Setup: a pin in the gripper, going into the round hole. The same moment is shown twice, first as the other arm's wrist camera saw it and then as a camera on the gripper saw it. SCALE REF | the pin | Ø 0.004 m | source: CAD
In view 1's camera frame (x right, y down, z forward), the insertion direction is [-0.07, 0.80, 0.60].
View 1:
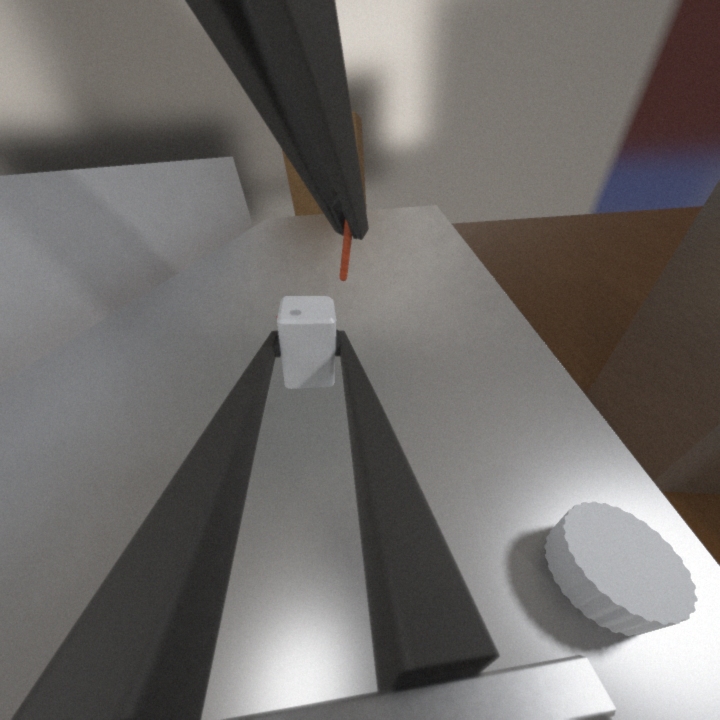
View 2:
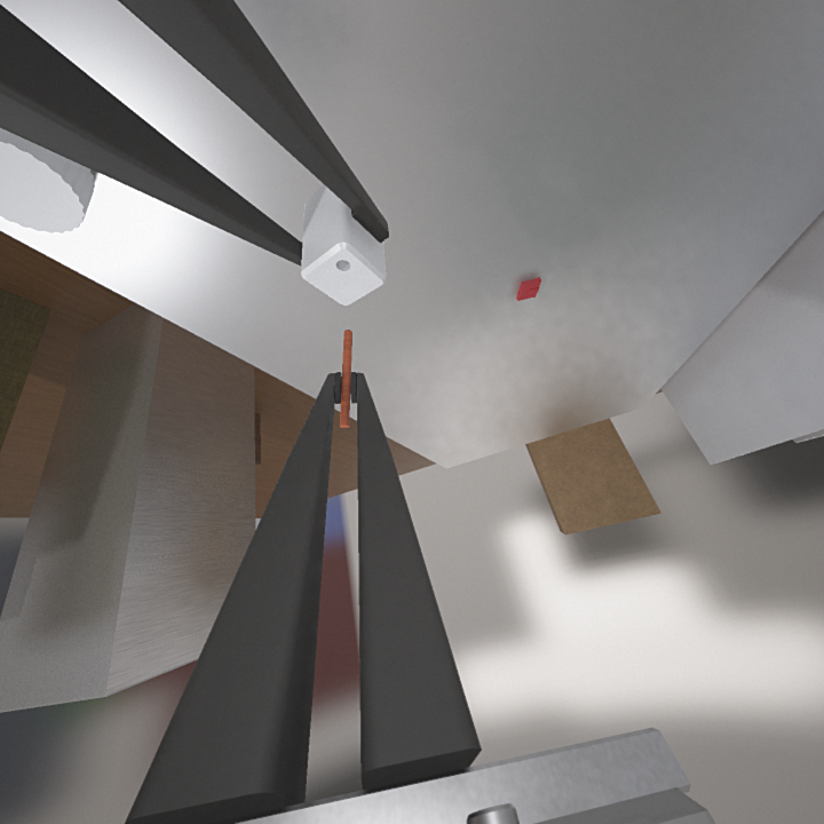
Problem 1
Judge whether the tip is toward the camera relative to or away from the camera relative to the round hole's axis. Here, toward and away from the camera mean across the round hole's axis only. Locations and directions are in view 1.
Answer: Away
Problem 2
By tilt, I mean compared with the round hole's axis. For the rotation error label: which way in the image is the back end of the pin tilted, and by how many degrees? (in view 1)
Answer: Right, 3.8°
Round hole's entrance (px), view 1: [295, 312]
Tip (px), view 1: [342, 280]
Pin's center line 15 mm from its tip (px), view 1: [346, 251]
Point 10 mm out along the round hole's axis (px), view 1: [294, 291]
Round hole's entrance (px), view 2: [343, 265]
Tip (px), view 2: [348, 330]
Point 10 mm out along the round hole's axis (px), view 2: [343, 287]
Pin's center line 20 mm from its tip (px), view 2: [346, 368]
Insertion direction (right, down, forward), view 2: [-0.08, -0.93, 0.35]
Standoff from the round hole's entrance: 4.6 mm
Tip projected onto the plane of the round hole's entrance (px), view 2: [348, 321]
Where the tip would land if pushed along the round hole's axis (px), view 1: [342, 289]
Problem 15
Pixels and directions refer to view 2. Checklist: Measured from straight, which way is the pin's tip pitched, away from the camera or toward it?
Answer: The tip is pitched 2.5° toward the camera.
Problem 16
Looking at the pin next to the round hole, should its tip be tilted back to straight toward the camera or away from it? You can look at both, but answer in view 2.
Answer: Its tip should be tilted back away from the camera.
